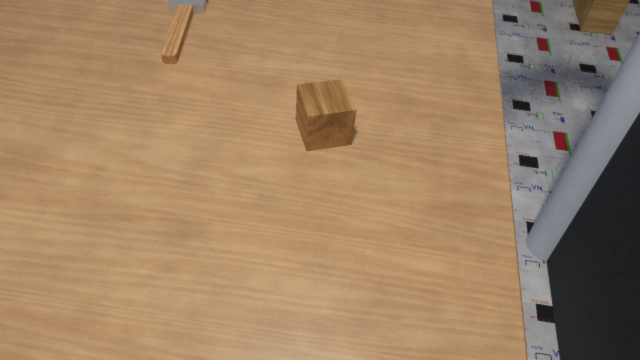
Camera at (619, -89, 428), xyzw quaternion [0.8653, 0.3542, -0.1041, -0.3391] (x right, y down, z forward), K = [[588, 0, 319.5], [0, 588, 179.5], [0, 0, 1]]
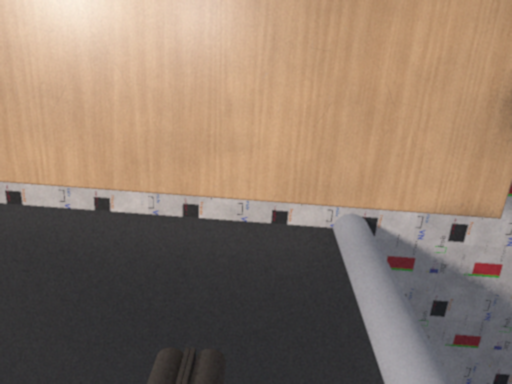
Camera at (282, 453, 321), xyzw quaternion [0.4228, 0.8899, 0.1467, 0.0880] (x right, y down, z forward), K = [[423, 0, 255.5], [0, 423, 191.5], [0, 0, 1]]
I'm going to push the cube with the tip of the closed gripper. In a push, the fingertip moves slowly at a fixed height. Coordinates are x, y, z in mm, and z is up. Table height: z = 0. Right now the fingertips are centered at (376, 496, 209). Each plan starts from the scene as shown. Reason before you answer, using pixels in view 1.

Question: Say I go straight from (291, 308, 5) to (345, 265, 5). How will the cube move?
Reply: Center of mass: (324, 115)
Path: (327, 86) to (337, 129)
Looking along the push, its line passes 14 mm left of the center of mass.
Pushing on the left turns it clockwise.
Answer: It slides, and turns clockwise by about 45° (seen from above).

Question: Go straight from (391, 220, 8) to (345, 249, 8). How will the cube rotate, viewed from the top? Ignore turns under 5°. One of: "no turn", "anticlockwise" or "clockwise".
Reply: Center of mass: (324, 115)
Path: (341, 172) to (326, 134)
The line of the push goes through the center of mass.
That leaves almost no lever to turn it.
Answer: no turn

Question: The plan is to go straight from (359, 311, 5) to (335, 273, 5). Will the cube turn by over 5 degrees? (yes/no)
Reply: Center of mass: (324, 115)
Path: (375, 115) to (334, 120)
Looking along the push, its line passes 9 mm right of the center of mass.
Pushing on the right turns it counterclockwise.
Answer: yes

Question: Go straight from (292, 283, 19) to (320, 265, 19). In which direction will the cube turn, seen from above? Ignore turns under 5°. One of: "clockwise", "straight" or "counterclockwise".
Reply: Center of mass: (324, 115)
Path: (312, 87) to (320, 107)
The line of the push goes through the center of mass.
That leaves almost no lever to turn it.
Answer: straight

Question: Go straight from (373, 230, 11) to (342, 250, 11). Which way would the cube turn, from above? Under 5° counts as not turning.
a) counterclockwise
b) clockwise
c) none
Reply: Center of mass: (324, 115)
Path: (335, 156) to (325, 131)
Looking along the push, its line passes 1 mm left of the center of mass.
That leaves almost no lever to turn it.
Answer: c
